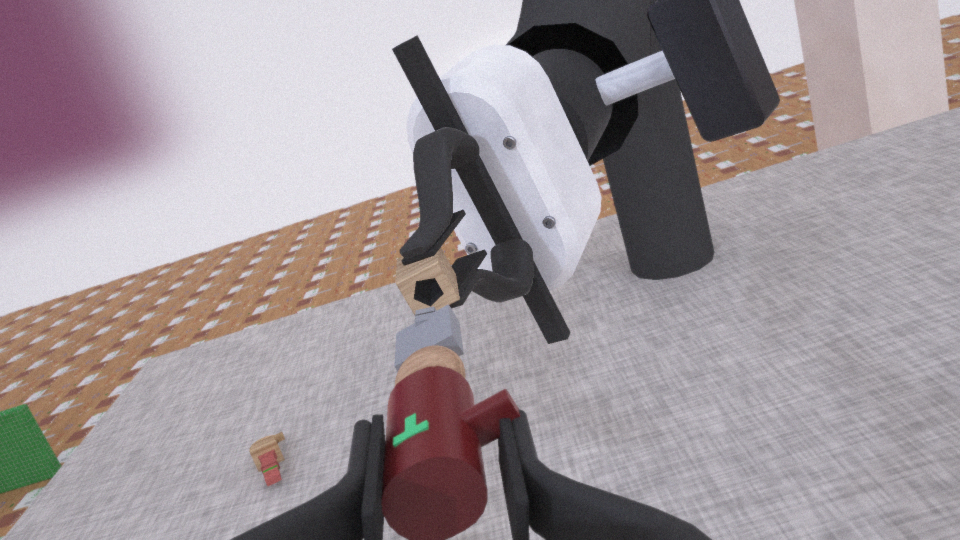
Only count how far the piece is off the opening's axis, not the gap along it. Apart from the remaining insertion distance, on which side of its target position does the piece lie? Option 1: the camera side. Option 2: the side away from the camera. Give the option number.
1

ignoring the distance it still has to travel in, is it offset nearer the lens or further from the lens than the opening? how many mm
nearer the lens, 3.7 mm
